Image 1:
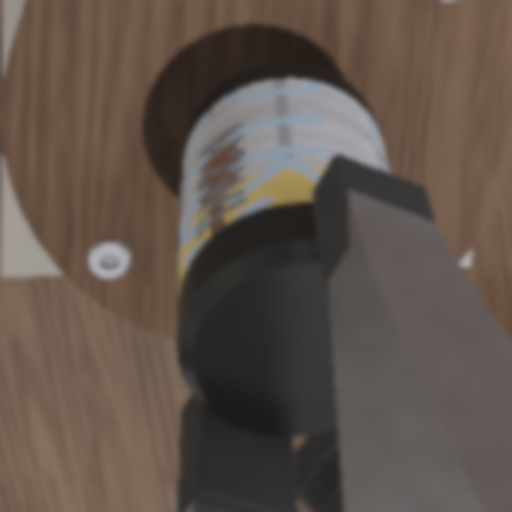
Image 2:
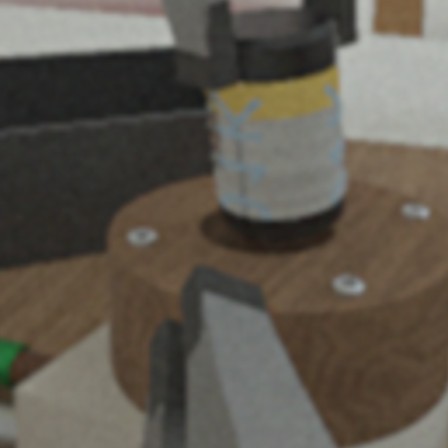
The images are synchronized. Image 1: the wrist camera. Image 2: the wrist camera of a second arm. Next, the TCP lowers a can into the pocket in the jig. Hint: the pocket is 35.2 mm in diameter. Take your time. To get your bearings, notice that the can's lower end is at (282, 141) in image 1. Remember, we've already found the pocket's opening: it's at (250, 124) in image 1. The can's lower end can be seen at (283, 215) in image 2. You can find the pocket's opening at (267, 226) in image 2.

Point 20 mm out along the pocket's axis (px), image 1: (261, 176)
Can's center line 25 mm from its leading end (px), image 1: (291, 232)
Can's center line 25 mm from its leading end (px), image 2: (276, 122)
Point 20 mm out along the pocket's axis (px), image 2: (269, 151)
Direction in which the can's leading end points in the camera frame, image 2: [0.07, 0.95, 0.31]
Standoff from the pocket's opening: 4.5 mm
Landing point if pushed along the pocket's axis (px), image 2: (283, 232)
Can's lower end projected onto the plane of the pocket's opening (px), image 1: (279, 131)

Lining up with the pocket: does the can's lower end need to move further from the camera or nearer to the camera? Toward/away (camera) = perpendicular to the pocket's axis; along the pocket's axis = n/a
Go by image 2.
Further

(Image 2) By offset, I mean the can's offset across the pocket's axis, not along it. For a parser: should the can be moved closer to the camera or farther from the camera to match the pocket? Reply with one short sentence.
It should be moved farther from the camera.

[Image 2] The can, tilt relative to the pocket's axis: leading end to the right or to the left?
Right

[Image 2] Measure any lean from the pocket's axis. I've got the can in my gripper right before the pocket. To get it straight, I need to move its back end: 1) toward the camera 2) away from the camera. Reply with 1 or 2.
2

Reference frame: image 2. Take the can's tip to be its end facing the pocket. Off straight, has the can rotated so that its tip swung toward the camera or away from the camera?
Away from the camera

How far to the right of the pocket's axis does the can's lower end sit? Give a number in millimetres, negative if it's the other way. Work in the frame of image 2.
4.0

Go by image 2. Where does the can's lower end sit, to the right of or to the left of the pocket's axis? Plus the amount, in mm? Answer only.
Right, 4.0 mm

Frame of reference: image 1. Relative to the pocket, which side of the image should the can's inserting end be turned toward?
Left
